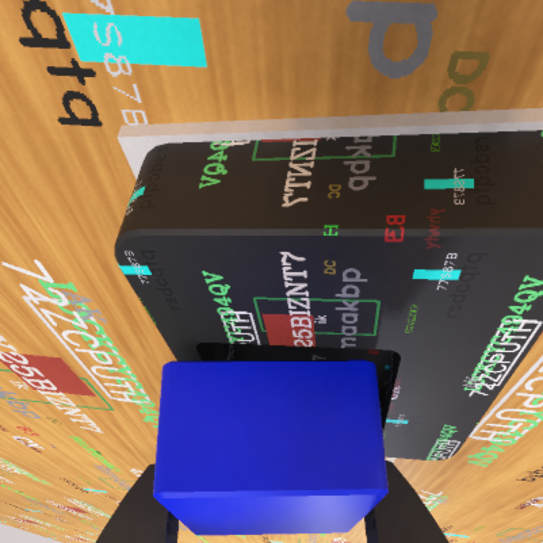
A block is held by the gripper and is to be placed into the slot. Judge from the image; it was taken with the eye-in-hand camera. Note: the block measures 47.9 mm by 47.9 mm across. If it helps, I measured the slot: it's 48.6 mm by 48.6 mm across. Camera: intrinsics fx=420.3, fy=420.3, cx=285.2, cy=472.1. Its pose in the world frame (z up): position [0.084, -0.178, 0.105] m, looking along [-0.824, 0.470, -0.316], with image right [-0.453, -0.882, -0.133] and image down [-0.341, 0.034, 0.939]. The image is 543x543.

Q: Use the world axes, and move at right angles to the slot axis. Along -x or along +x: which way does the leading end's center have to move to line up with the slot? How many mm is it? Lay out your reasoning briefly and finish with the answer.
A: Move right ≈ 8.3 mm, along [-0.52, -0.86, 0.00]
Move farther from the camera ≈ 1.9 mm, along [-0.86, 0.52, 0.00]
x: 8.3 × -0.52 + 1.9 × -0.86 = -6.0 mm
Answer: -x, 6.0 mm

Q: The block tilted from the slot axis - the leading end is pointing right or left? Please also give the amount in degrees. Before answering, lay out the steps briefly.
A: Leading end at (270, 407)
30 mm back along its center line: (272, 515)
If it were straight, that would be at (253, 513)
The difference has a component of 18.8 px right
At about 3.98 px/mm, that's 18.8 / 3.98 = 4.7 mm
Its tail end leans asin(4.7 / 30) = 9° that way, so its leading end points left
Answer: Left, 9°

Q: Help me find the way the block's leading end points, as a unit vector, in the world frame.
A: [0.09, 0.13, -0.99]

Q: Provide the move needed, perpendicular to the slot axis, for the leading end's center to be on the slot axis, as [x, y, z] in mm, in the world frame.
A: [-5.9, -6.1, 0.0]

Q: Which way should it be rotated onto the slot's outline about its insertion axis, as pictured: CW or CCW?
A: CCW

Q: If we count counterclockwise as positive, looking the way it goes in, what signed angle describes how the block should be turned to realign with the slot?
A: 8°

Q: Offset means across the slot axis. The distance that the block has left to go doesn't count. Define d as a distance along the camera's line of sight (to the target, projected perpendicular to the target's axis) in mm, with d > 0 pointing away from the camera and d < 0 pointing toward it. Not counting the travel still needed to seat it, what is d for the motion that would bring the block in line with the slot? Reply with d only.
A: 1.9

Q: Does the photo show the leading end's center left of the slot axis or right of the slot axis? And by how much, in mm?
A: Left, 8.3 mm

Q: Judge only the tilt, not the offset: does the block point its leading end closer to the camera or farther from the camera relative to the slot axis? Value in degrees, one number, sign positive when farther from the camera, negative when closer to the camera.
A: 0

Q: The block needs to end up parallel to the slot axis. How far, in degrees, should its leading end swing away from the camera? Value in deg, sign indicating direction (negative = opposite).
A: 0

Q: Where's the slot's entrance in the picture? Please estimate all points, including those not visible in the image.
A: (302, 398)

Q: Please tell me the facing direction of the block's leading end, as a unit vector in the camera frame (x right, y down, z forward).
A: [-0.02, -0.95, 0.30]

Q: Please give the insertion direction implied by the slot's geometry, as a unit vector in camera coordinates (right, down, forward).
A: [0.13, -0.94, 0.32]

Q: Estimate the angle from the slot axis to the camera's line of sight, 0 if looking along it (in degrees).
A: 61°

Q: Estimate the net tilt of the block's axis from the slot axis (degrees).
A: 9°
